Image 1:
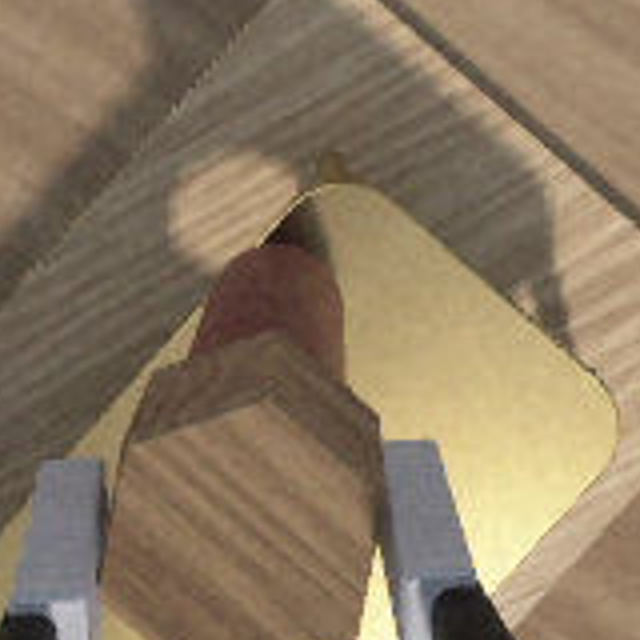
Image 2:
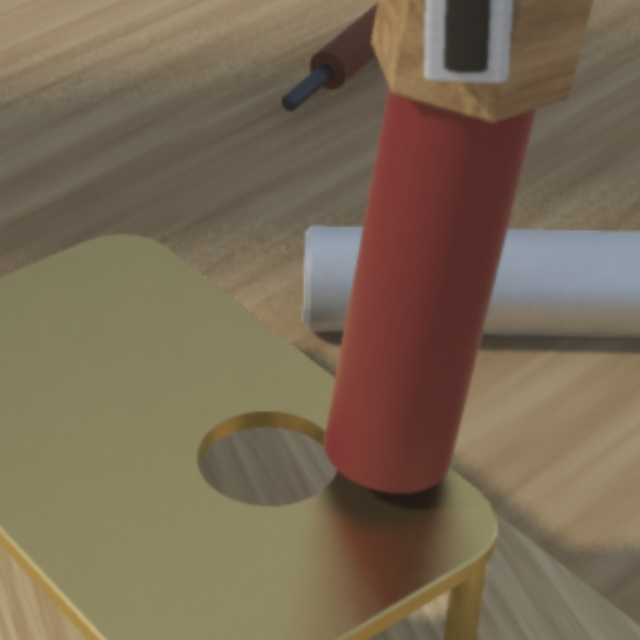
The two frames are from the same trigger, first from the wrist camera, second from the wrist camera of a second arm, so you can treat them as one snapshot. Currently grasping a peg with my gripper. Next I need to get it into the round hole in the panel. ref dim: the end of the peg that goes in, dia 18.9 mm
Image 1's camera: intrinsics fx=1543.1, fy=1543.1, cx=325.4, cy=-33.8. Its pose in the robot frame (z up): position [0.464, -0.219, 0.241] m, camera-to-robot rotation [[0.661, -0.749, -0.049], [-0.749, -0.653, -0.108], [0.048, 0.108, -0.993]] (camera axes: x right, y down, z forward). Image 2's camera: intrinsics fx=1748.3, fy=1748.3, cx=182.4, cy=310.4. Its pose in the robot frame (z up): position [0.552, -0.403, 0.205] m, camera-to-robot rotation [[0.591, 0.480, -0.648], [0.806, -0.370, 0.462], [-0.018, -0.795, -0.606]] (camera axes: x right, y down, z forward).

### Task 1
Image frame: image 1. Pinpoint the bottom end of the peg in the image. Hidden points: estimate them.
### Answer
[275, 311]
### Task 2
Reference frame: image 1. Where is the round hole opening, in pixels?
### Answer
[285, 423]
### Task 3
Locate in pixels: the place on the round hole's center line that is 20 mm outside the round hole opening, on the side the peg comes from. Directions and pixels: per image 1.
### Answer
[288, 485]
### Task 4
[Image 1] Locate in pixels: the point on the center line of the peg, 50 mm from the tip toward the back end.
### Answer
[259, 418]
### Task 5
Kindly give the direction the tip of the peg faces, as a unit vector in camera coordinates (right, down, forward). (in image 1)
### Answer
[0.00, 0.00, 1.00]
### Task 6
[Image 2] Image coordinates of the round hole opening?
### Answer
[267, 457]
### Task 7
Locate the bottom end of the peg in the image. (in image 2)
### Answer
[387, 449]
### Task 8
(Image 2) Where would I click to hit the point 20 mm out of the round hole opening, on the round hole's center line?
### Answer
[269, 352]
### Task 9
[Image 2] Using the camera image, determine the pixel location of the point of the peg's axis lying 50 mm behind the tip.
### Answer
[449, 158]
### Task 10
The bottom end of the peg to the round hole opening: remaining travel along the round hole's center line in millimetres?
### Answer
3.3 mm
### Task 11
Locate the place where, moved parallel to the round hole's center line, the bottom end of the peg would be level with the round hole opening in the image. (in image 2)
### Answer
[386, 466]
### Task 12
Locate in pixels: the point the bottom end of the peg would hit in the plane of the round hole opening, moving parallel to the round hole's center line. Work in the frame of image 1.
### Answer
[275, 303]
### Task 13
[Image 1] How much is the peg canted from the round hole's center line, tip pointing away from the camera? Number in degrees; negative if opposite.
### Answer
+6
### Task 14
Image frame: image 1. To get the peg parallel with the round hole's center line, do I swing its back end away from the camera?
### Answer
Yes
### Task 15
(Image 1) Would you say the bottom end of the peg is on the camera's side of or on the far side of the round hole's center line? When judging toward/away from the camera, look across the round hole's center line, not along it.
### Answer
Camera's side
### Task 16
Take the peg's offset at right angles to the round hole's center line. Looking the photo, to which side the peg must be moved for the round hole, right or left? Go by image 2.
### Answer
Left
